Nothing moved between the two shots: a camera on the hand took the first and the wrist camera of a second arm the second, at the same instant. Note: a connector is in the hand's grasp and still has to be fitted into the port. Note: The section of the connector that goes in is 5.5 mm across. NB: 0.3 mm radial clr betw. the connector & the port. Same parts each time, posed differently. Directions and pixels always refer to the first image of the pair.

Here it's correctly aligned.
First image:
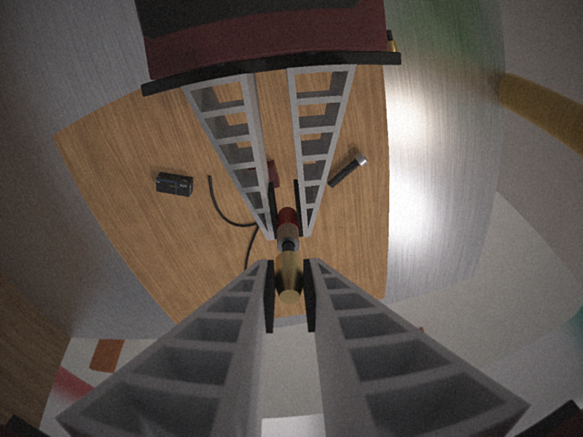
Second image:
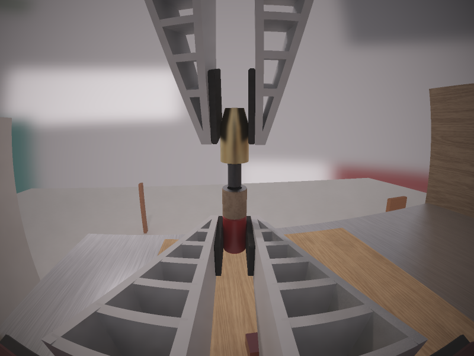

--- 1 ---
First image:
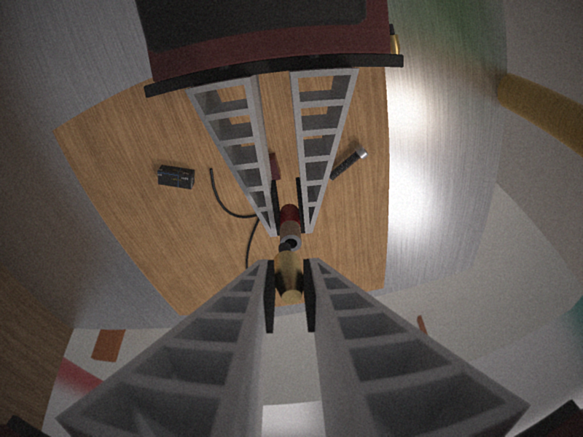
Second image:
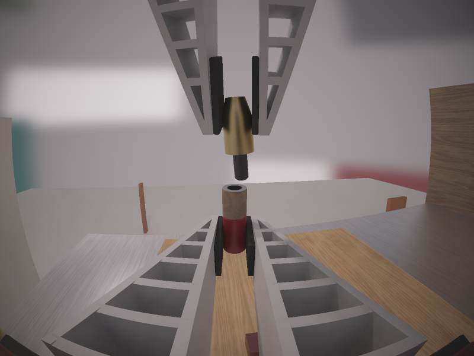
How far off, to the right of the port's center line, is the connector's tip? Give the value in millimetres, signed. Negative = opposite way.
-3.1
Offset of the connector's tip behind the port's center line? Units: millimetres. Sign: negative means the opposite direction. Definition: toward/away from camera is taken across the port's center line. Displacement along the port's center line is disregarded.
-1.9
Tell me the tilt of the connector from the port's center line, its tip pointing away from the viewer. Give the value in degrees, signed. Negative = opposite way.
2
